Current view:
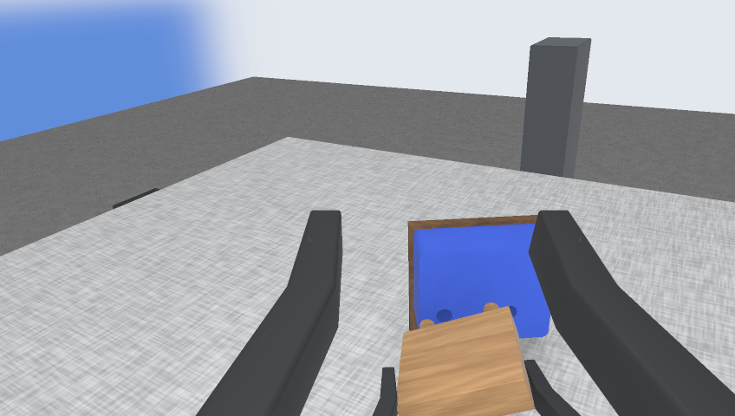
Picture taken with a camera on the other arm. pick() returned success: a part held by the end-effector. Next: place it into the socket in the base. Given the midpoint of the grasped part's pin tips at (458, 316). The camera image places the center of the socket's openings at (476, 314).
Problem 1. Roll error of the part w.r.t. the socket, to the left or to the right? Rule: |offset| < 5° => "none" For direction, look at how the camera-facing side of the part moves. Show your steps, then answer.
Across its tip, its midline runs from (420, 326) to (498, 306)
Matched to the socket, that would run from (418, 315) to (499, 318)
So it's rolled about 20° to the left
Final answer: Left
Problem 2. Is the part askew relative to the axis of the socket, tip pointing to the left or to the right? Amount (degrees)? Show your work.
Tip at (458, 316)
50 mm back along its center line: (462, 379)
If it were straight, that would be at (479, 383)
The difference has a component of 15.0 px to the left
At about 2.23 px/mm, that's 15.0 / 2.23 = 6.7 mm
Its rear end leans asin(6.7 / 50) = 8° that way, so its tip points to the right
Final answer: Right, 8°
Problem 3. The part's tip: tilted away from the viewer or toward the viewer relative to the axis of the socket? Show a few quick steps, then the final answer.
If it were straight, the part would be seen about 38° from end-on
It's seen about 34° from end-on
Its rear end leans 38 - 34 = 4° toward the viewer, so its tip points away from the viewer
Final answer: Away
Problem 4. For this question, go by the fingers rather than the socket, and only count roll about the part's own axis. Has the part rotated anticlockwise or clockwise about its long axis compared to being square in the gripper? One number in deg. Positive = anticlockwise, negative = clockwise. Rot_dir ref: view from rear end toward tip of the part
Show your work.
Across its tip, its midline runs from (420, 326) to (498, 306)
Square in the fingers, that would run from (418, 315) to (499, 318)
So it's rolled about 19° anticlockwise
Final answer: 19
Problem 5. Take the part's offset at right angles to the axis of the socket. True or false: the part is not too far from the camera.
True
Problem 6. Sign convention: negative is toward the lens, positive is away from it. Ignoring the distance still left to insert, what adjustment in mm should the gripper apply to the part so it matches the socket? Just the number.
5.2
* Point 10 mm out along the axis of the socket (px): (480, 325)
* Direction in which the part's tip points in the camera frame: [0.13, -0.38, 0.92]
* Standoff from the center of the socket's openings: 4.3 mm
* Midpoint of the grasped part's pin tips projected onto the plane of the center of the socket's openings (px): (457, 312)
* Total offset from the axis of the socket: 10.9 mm
